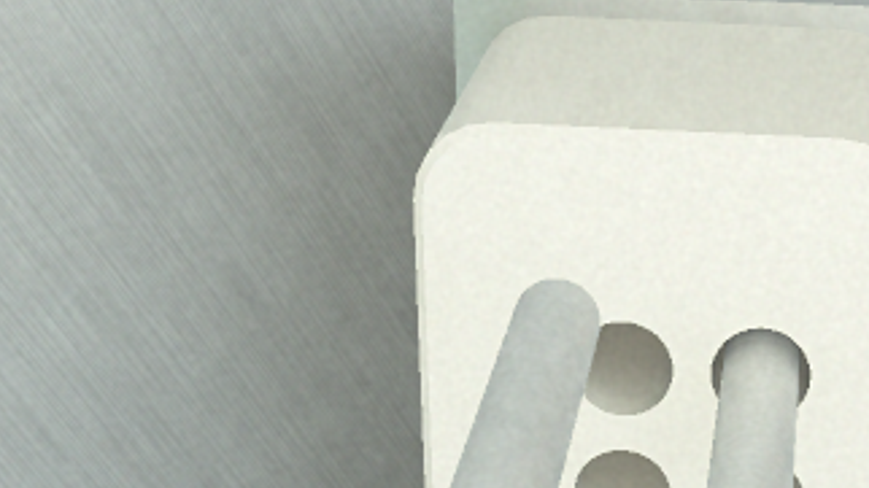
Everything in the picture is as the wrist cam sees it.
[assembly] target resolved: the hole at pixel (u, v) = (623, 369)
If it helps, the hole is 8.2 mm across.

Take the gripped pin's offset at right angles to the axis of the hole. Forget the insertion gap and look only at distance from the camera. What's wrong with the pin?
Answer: Too close to the camera.

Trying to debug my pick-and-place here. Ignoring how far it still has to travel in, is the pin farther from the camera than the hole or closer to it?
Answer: Closer

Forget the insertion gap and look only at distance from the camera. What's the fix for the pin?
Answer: Move it away from the camera.

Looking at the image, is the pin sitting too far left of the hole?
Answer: Yes

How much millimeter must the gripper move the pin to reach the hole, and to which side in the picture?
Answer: 5.8 mm to the right
